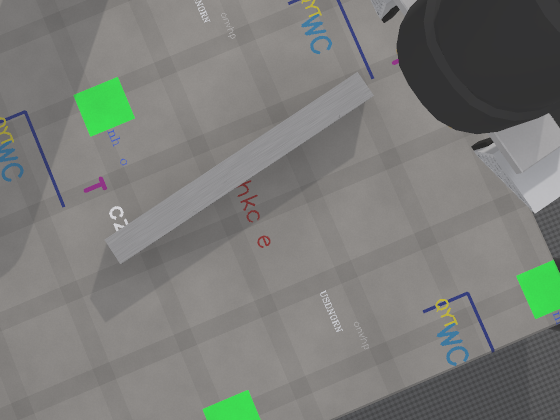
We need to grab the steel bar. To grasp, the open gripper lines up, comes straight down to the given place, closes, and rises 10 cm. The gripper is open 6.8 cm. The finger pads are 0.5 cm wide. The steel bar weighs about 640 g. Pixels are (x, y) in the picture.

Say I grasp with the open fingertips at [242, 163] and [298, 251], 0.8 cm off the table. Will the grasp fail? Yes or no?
Yes
